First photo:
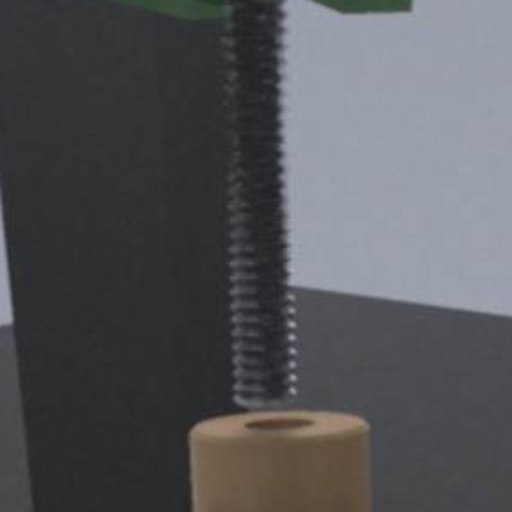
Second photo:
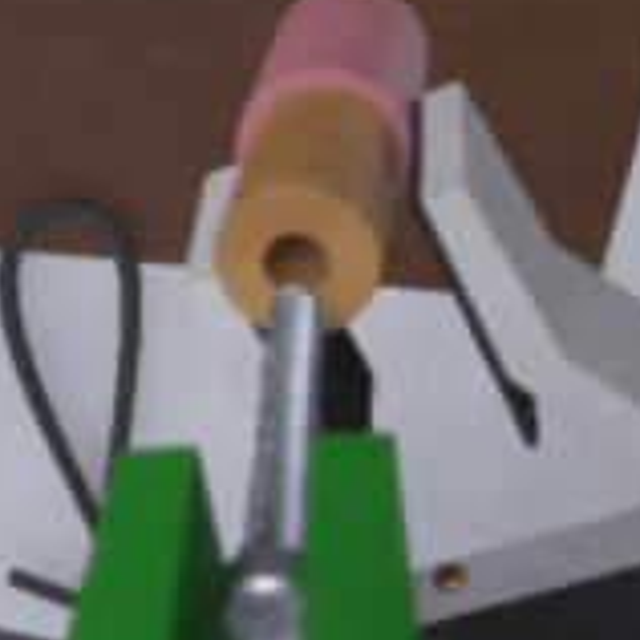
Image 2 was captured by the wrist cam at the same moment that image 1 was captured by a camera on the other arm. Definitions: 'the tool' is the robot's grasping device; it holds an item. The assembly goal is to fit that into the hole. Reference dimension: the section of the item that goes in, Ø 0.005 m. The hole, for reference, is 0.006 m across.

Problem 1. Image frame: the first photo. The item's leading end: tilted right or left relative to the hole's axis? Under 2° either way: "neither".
neither

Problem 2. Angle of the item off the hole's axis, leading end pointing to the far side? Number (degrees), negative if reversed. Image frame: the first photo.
8

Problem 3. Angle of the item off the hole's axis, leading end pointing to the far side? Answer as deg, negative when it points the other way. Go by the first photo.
8

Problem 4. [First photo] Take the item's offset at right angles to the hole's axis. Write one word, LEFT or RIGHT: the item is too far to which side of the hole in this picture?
LEFT

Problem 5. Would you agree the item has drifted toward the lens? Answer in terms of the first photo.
Yes

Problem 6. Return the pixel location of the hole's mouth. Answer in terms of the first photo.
(279, 423)

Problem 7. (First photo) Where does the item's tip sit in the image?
(265, 400)

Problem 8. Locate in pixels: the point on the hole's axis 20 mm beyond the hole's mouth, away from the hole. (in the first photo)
(270, 178)

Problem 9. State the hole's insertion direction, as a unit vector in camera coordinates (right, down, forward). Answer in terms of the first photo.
[0.03, 0.99, 0.13]

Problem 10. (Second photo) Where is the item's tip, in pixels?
(295, 309)

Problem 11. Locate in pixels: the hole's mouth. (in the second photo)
(296, 264)

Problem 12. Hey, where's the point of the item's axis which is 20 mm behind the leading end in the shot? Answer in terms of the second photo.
(283, 464)

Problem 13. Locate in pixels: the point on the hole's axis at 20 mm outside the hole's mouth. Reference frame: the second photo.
(264, 387)

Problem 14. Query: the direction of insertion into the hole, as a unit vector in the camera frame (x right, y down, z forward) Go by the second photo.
[0.06, -0.64, 0.77]

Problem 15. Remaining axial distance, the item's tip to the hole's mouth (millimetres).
2.4 mm

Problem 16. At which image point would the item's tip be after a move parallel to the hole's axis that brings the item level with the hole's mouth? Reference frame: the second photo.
(299, 295)

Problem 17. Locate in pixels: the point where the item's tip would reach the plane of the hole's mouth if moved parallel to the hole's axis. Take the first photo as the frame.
(266, 430)

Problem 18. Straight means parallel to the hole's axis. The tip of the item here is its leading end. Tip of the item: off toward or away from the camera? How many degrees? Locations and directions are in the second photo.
Toward, 6°
